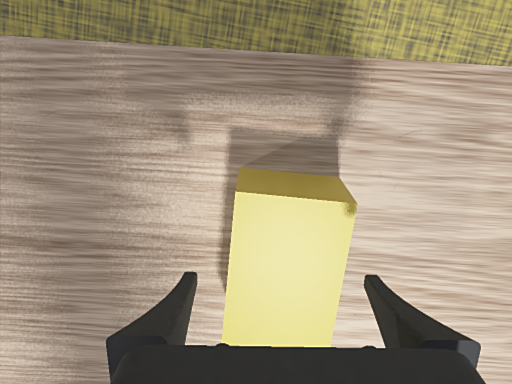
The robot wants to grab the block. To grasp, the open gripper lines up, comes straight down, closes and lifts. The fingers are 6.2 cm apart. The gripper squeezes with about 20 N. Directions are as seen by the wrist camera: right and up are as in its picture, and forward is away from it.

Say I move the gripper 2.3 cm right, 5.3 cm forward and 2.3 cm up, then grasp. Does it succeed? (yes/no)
no

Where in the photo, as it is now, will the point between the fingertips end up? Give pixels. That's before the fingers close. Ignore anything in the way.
(319, 211)

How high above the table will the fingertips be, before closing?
1.4 cm

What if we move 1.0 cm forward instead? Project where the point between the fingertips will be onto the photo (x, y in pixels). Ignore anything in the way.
(279, 273)

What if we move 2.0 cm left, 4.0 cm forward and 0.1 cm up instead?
(232, 259)

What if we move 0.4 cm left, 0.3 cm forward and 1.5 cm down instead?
(268, 318)

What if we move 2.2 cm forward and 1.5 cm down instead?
(277, 302)

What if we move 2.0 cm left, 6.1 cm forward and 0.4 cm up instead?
(234, 246)

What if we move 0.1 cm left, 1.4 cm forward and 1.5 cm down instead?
(276, 308)

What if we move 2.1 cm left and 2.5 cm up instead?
(225, 211)
